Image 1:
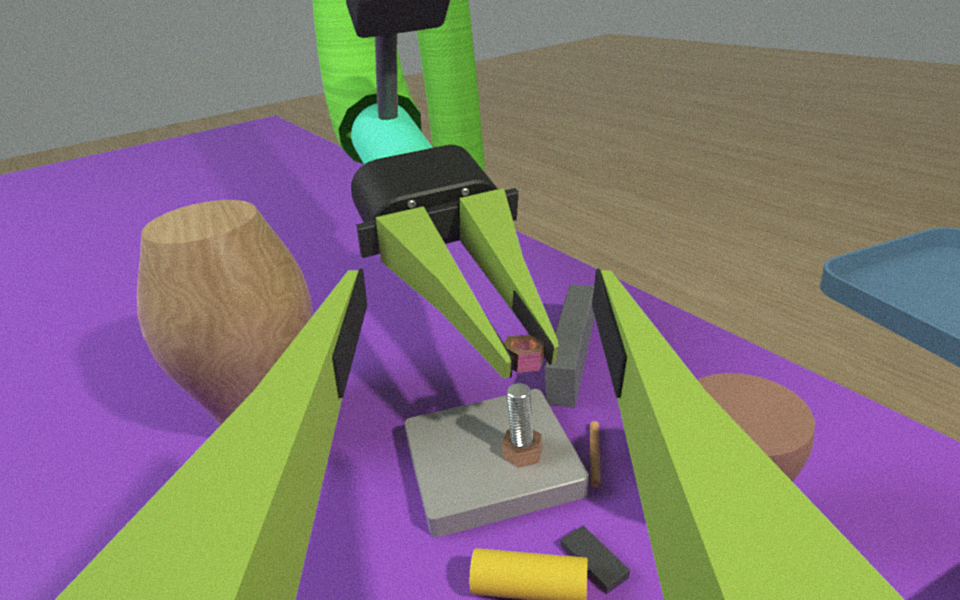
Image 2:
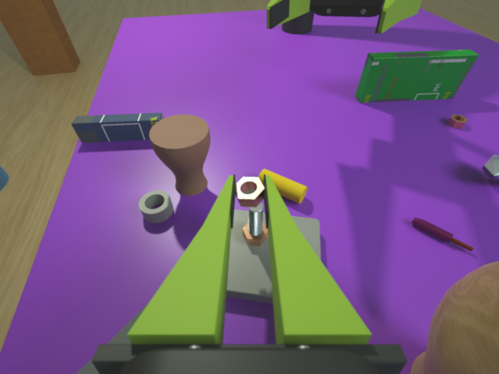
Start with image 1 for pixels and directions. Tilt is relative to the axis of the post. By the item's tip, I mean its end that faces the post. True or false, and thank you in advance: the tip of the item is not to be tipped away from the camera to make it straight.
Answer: False
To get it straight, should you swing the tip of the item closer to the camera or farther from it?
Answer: farther
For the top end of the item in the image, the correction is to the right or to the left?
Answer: left
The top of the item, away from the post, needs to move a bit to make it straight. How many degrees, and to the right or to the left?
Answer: 6° to the left
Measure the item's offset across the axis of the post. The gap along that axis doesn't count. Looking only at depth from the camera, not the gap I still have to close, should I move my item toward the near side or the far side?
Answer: Toward the near side.
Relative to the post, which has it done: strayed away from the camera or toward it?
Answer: away
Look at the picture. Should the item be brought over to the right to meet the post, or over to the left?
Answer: left
